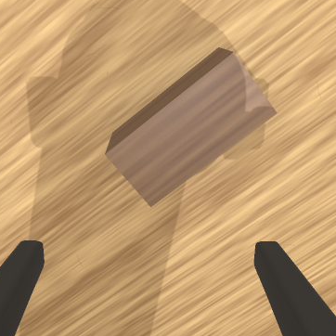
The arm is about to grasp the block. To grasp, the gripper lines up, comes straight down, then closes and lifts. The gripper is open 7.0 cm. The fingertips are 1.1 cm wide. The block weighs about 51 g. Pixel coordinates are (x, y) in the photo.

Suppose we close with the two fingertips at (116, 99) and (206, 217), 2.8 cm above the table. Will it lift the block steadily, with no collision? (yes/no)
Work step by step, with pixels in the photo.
Way in: clear.
The fingers overlap it by 1.3 cm from their tips.
Width at the pads: 3.2 cm
Once gripped, the pads press on it about 5° from head-on.
Weight: about 51 g
Center of mass: (186, 123), 1.8 cm horizontally from the middle of where it's gripped
The pads can hold that.
Answer: yes
